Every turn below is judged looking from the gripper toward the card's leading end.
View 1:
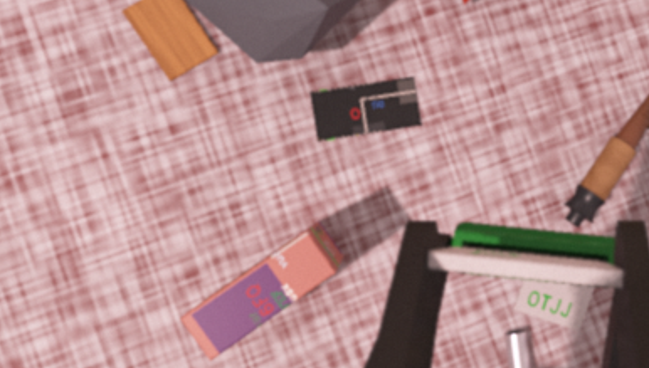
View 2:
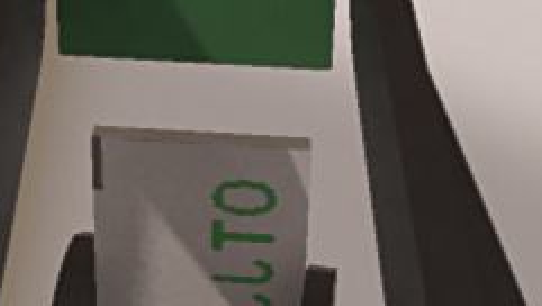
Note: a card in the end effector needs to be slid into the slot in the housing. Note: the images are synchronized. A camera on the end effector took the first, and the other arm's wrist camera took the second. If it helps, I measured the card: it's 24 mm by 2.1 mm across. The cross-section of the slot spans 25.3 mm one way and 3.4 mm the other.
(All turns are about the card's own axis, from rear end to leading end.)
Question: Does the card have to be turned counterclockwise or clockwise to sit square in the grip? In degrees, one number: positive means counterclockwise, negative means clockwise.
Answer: 6
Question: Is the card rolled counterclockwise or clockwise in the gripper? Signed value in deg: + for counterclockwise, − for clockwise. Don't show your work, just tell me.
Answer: -6
